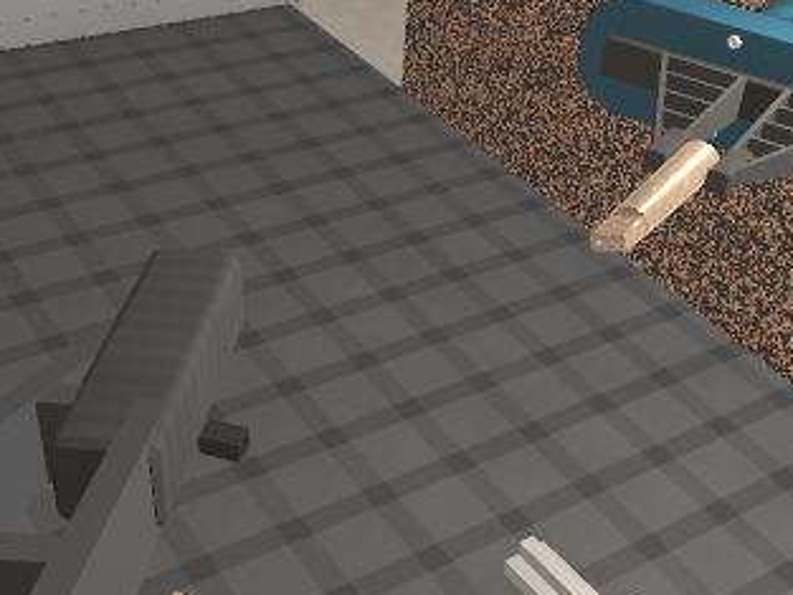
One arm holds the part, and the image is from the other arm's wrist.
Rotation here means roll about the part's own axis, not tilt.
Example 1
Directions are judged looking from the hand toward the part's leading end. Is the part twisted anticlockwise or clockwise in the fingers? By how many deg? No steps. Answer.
19 deg clockwise

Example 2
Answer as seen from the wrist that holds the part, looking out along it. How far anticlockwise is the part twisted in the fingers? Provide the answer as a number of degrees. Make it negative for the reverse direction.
-19

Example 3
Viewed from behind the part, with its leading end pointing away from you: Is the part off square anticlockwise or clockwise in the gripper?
Clockwise
